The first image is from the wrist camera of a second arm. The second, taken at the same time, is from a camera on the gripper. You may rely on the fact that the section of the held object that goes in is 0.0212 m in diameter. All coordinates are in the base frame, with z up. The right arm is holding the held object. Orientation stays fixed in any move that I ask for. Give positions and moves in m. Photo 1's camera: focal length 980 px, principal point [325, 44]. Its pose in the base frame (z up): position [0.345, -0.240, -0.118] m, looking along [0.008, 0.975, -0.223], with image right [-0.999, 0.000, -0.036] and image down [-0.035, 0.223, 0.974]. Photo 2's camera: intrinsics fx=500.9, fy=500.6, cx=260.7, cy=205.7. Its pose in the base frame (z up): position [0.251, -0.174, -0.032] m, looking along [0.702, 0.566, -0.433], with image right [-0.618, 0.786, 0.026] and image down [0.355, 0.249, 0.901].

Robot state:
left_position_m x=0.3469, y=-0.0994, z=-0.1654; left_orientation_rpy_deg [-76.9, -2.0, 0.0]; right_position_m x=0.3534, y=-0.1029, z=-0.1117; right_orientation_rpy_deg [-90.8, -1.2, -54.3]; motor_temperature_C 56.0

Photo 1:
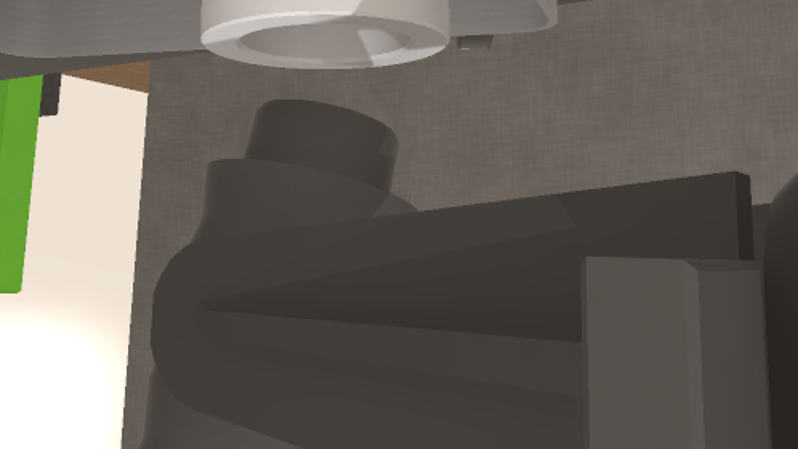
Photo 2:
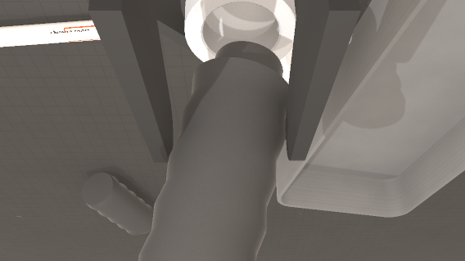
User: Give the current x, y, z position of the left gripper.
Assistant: x=0.3469, y=-0.0994, z=-0.1654
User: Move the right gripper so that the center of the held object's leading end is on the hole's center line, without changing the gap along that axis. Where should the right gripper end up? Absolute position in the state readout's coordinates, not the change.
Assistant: x=0.3538, y=-0.1054, z=-0.1117
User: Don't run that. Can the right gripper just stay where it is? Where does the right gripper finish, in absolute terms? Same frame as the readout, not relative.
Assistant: x=0.3534, y=-0.1029, z=-0.1117
